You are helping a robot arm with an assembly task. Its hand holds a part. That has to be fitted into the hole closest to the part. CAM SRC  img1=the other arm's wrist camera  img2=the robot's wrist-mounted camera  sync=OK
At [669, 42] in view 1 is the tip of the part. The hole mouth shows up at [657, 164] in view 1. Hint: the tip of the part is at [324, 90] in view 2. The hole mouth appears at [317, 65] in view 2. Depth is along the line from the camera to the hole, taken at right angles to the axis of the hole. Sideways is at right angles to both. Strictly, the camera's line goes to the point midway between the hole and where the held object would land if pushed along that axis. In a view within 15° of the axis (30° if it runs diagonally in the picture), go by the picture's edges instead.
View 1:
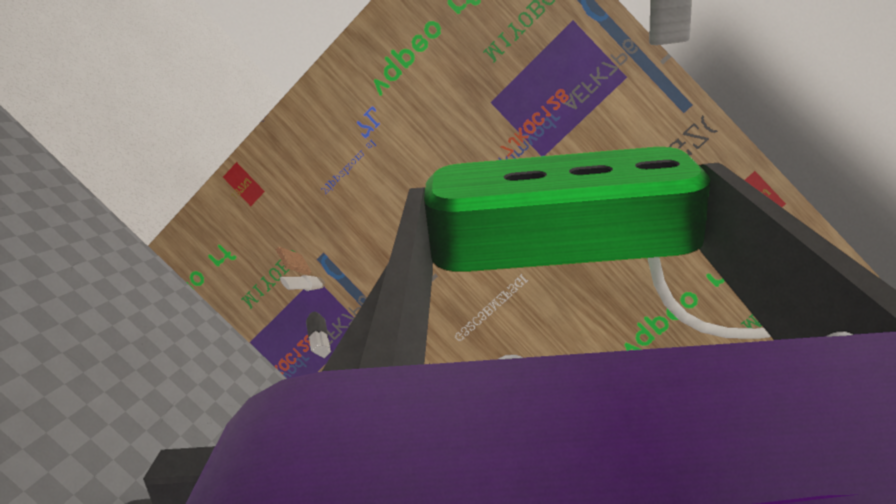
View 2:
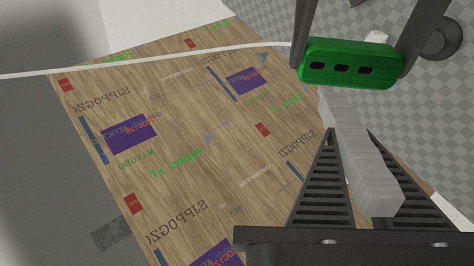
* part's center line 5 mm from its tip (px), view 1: [670, 16]
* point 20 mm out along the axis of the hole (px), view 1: [662, 74]
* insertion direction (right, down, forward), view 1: [0.10, 0.88, 0.47]
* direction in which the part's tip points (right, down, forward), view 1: [0.11, 0.88, 0.46]
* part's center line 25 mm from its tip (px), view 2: [338, 117]
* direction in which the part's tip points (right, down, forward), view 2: [-0.01, -0.63, 0.78]
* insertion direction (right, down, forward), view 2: [0.01, -0.61, 0.79]
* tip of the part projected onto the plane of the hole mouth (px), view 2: [314, 68]
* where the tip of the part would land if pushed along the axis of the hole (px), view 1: [661, 160]
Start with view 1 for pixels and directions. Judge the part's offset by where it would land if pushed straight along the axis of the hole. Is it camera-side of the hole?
No.
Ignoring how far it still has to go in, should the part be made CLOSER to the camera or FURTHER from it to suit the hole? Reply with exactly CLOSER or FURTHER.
CLOSER
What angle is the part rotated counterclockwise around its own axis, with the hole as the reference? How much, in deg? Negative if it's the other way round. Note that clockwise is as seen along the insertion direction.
4
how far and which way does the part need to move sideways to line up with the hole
0.9 mm left
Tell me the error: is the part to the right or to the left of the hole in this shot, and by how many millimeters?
To the right, 0.9 millimeters
